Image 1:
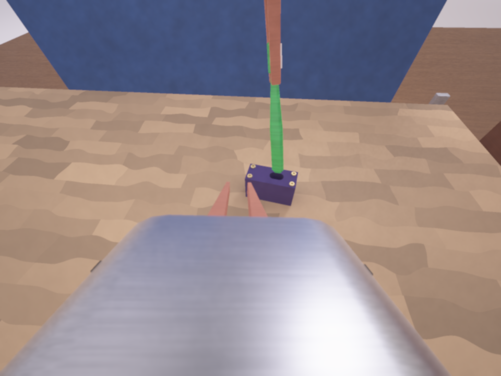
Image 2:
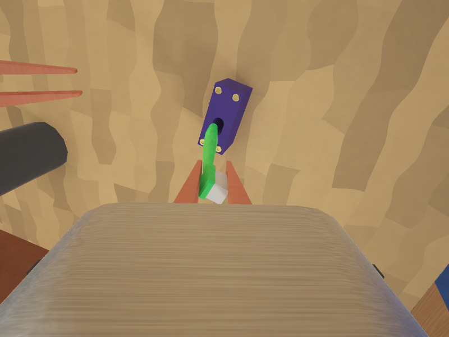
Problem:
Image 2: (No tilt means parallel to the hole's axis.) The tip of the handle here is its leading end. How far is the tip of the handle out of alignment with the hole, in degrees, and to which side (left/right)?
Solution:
19.6 degrees, left
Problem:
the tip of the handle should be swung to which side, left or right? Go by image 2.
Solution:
right
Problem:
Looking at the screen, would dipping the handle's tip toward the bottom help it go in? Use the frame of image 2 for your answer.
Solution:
No
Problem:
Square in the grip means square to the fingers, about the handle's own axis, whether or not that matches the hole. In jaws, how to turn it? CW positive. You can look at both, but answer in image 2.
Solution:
-28.6°
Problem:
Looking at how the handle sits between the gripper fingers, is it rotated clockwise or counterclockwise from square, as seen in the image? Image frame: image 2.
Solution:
Clockwise
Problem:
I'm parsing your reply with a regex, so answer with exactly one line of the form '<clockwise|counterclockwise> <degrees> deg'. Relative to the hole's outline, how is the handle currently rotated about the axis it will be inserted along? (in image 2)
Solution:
clockwise 11.8 deg
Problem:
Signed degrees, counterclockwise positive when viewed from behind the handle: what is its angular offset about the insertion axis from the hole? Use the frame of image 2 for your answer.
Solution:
-11.8
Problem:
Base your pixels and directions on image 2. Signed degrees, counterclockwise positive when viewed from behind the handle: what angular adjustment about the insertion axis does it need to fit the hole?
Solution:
+11.8
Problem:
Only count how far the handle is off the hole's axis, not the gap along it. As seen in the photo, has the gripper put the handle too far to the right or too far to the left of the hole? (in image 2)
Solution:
It has put it too far to the left.
